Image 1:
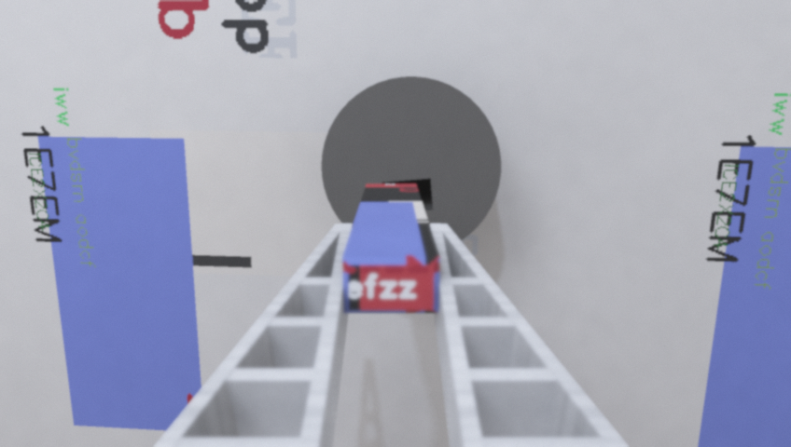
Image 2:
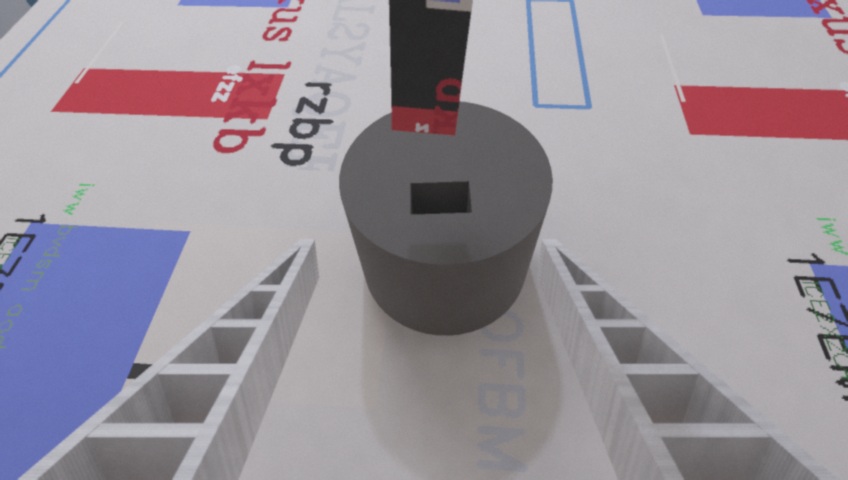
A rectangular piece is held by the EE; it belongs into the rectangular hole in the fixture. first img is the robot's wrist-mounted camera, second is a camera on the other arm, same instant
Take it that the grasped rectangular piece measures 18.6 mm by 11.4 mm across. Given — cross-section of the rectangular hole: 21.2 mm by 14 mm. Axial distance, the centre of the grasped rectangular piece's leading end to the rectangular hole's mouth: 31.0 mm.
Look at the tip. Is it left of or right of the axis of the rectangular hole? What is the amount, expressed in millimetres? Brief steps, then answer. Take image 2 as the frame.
Tip at [424, 122], rectangular hole at [440, 197]
Gap along the axis ≈ 31.0 mm
Pushed straight in, it lands at [427, 187]
Its miss has a component of 12.5 px left
Scale that way ≈ 2.82 px/mm
Offset = 12.5 / 2.82 = 4.4 mm
Answer: Left, 4.4 mm
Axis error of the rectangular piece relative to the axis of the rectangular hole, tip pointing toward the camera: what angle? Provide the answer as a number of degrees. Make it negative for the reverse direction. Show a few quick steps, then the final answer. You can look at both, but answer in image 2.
Tip at [424, 122]
30 mm back along its center line: [429, 31]
If it were straight, that would be at [420, 30]
The difference has a component of 0.2 px toward the camera
At about 2.4 px/mm, that's 0.2 / 2.4 = 0.1 mm
Its back end leans asin(0.1 / 30) = 0° that way
Answer: 0
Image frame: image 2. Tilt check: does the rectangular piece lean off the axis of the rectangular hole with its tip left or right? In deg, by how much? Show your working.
Tip at [424, 122]
30 mm back along its center line: [429, 31]
If it were straight, that would be at [420, 30]
The difference has a component of 9.2 px right
At about 4.05 px/mm, that's 9.2 / 4.05 = 2.3 mm
Its back end leans asin(2.3 / 30) = 4° that way, so its tip points left
Answer: Left, 4°
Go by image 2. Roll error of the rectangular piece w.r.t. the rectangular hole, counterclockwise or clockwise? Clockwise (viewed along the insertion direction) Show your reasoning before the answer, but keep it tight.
Across its tip, its midline runs from [397, 120] to [451, 124]
Matched to the rectangular hole, that would run from [397, 121] to [451, 122]
So it's rolled about 5° clockwise
Answer: Clockwise
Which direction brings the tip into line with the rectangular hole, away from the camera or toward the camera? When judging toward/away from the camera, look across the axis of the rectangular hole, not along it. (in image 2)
Toward
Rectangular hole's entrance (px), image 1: [407, 196]
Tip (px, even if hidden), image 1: [391, 198]
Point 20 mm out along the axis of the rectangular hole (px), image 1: [405, 204]
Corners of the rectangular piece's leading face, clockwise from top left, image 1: [369, 186], [412, 186], [412, 209], [369, 209]
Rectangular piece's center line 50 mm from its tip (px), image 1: [391, 226]
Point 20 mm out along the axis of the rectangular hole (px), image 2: [440, 158]
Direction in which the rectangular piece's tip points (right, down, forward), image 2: [-0.05, 0.55, 0.84]
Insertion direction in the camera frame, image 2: [0.03, 0.55, 0.83]
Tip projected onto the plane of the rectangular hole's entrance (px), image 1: [396, 186]
